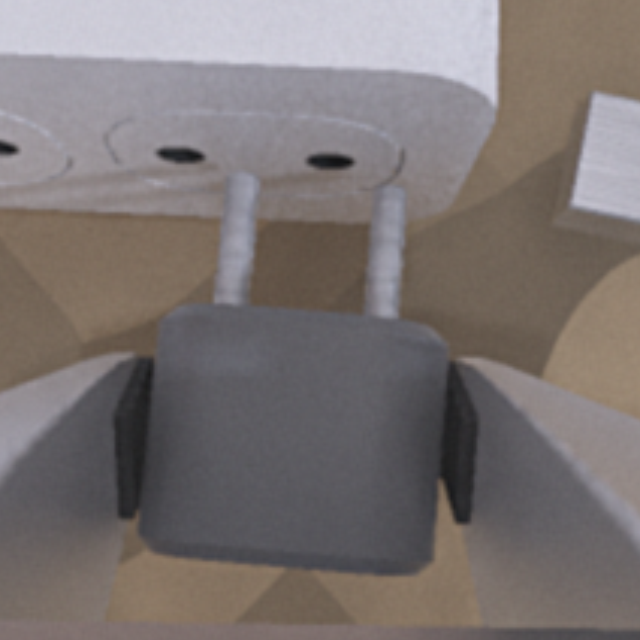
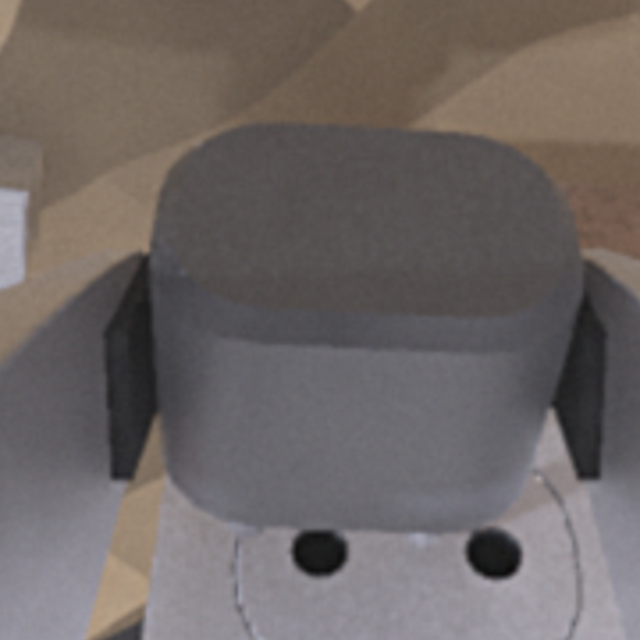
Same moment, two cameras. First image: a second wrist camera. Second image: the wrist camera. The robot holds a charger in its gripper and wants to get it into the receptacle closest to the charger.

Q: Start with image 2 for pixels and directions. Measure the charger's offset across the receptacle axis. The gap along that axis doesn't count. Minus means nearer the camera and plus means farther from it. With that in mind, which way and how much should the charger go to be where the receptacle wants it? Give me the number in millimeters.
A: -0.9 mm
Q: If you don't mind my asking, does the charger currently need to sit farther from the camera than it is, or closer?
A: closer
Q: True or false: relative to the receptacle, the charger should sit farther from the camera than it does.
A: False
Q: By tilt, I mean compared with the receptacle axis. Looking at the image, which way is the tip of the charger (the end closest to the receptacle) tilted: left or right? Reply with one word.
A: left
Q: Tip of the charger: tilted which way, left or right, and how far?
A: 2° to the left
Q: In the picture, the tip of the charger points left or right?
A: left
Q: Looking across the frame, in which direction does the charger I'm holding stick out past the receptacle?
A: To the left.
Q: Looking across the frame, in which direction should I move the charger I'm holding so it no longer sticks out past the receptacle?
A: To the right.
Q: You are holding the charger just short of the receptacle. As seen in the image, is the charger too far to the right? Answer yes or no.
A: No
